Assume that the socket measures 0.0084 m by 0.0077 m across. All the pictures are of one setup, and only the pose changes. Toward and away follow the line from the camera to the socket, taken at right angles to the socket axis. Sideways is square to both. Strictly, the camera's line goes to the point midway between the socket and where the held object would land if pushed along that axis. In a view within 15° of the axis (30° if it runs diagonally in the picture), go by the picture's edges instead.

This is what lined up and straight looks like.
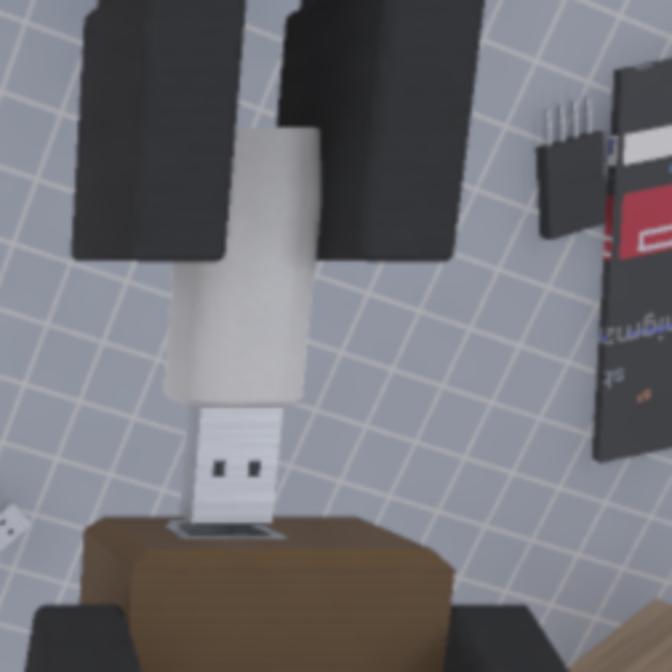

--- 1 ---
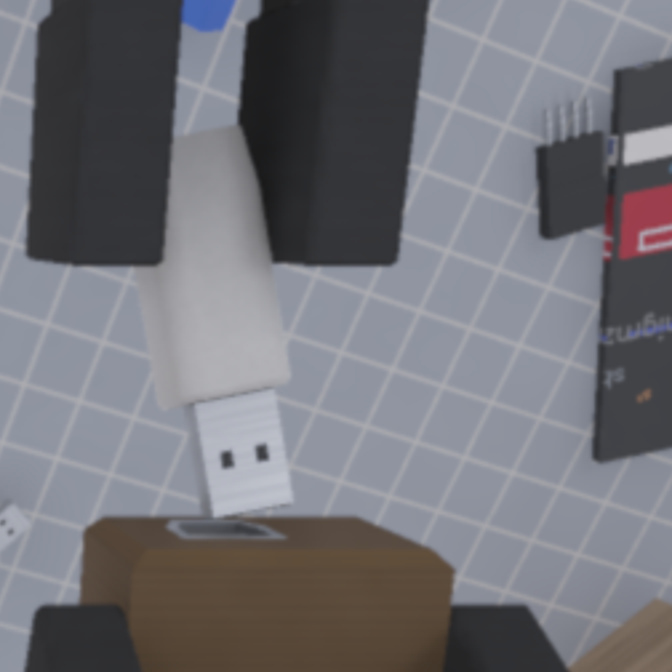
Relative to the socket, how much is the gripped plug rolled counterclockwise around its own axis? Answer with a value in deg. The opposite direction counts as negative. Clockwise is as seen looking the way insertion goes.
-1
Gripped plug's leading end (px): [242, 512]
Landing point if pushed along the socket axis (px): [241, 528]

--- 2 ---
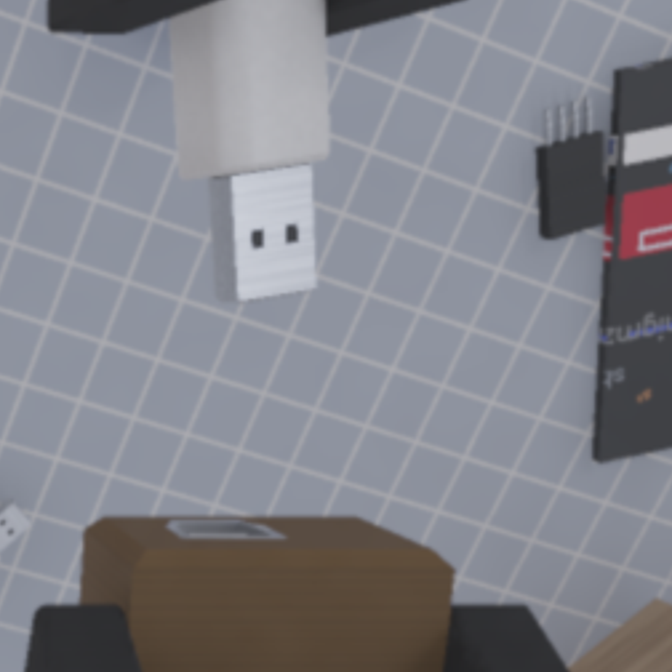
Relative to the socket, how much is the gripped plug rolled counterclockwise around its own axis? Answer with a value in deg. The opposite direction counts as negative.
9
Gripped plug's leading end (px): [258, 296]
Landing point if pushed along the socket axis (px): [237, 529]

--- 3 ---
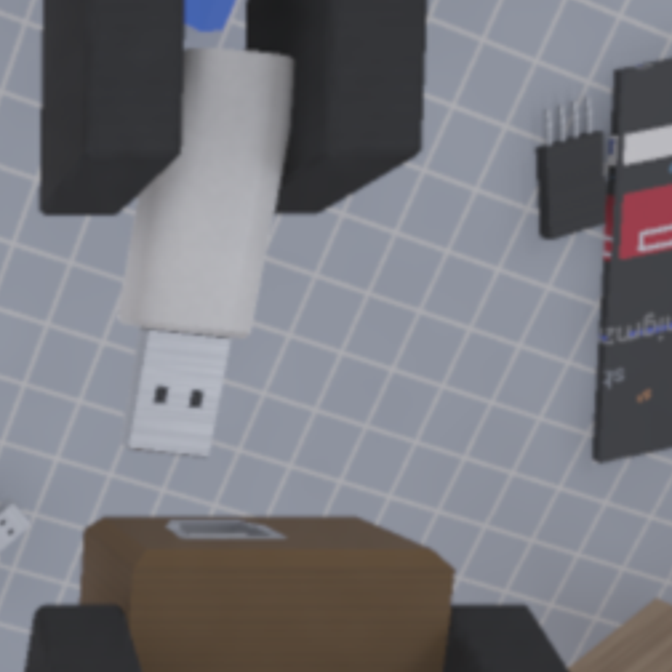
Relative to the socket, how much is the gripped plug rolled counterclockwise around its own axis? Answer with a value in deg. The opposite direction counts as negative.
-2
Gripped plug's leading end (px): [159, 449]
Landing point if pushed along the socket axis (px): [153, 527]

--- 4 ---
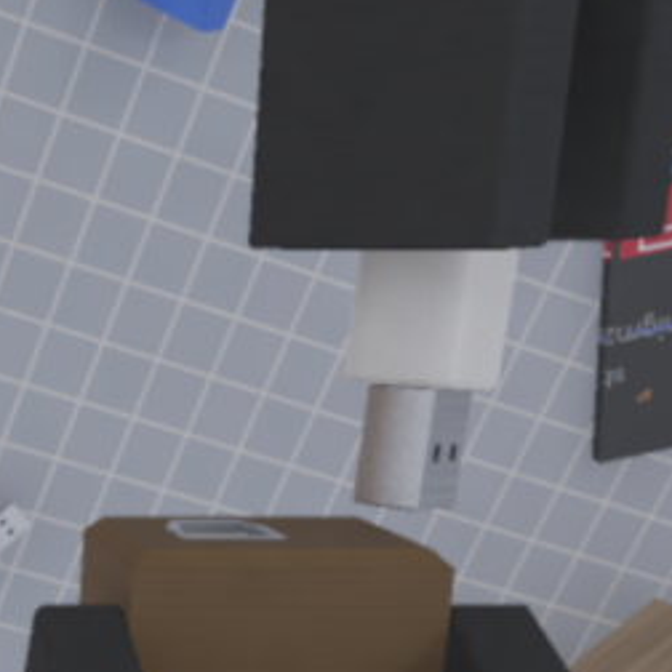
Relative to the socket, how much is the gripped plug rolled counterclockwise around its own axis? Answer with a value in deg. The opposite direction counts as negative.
40
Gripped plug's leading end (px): [400, 505]
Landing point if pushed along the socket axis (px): [396, 532]
